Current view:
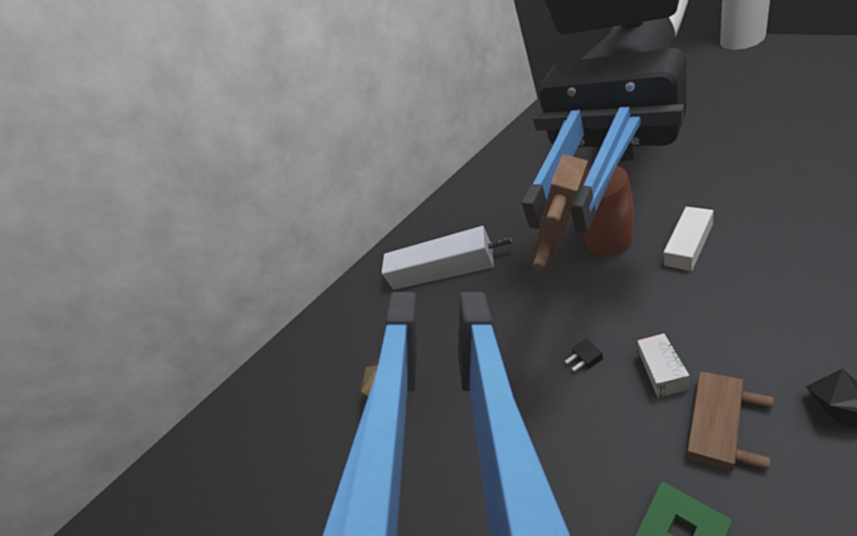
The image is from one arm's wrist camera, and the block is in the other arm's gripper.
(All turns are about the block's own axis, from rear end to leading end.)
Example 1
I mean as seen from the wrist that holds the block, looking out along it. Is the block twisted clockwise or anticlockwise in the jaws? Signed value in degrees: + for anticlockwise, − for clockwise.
22

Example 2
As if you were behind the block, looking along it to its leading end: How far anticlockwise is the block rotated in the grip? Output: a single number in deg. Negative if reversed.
22

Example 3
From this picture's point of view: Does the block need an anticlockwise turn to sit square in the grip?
Yes
